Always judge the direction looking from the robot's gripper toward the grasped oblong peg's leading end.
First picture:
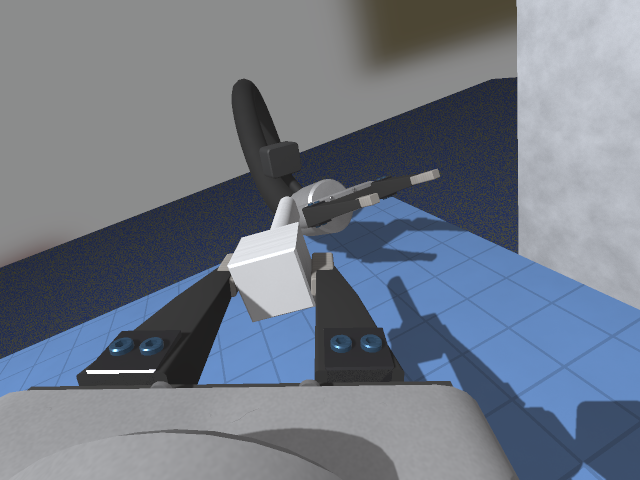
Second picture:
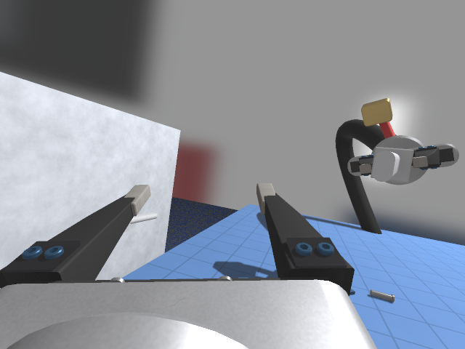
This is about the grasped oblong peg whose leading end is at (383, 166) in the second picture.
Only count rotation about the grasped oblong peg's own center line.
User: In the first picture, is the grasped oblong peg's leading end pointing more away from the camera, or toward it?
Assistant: away
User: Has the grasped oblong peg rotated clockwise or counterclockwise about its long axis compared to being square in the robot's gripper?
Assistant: counterclockwise
